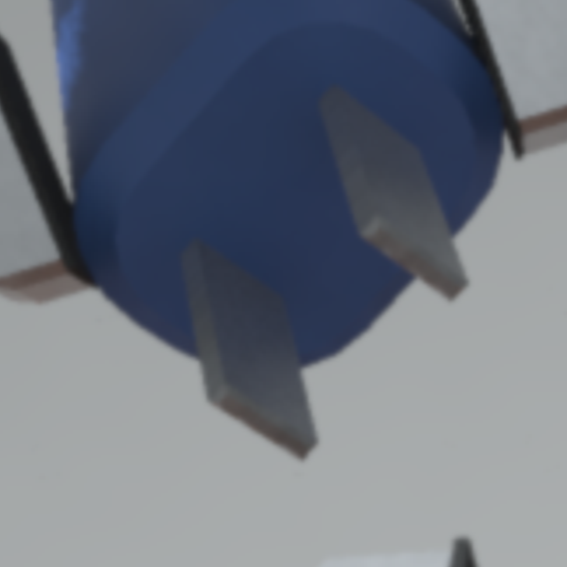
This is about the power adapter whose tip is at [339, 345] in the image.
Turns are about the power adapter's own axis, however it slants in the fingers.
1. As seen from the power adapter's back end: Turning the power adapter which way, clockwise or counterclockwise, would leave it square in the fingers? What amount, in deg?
Counterclockwise, 31 deg
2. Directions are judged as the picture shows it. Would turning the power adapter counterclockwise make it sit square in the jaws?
No
